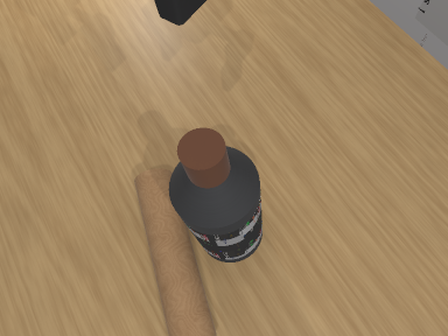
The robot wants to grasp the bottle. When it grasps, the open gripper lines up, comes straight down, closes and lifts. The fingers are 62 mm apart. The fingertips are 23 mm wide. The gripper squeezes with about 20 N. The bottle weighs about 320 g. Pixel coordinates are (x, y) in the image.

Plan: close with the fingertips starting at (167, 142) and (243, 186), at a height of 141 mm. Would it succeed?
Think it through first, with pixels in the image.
Way in: clear.
The fingers overlap it by 28 mm from their tips.
Width at the pads: 29 mm
Once gripped, the pads press on it about 20° from head-on.
Weight: about 320 g
Center of mass: (223, 208), 2 mm horizontally from the middle of where it's gripped
The pads can hold that.
Answer: Yes
